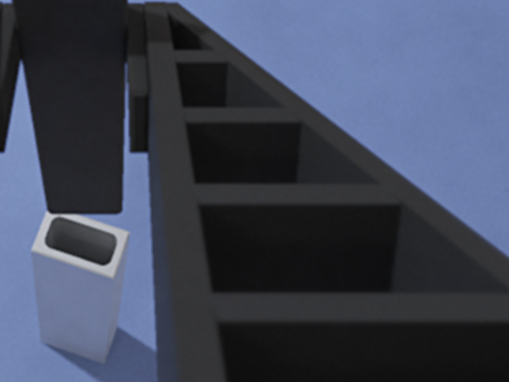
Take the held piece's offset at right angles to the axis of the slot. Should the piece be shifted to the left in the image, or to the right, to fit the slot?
It should be shifted to the left.

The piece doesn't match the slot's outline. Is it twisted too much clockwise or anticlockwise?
anticlockwise

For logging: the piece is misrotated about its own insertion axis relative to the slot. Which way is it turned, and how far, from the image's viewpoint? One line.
counterclockwise 19 degrees

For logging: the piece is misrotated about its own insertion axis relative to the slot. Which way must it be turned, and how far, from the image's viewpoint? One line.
clockwise 19 degrees

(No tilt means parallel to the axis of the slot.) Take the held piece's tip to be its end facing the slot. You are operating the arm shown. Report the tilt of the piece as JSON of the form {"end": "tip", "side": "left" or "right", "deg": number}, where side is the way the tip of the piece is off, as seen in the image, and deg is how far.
{"end": "tip", "side": "right", "deg": 2}

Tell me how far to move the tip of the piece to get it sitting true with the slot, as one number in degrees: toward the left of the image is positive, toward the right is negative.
2°

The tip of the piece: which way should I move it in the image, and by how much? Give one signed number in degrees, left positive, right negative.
2°

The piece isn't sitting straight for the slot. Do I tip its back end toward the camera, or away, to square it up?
Away

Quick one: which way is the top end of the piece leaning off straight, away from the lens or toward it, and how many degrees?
Toward the lens, 2°

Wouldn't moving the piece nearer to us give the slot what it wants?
No
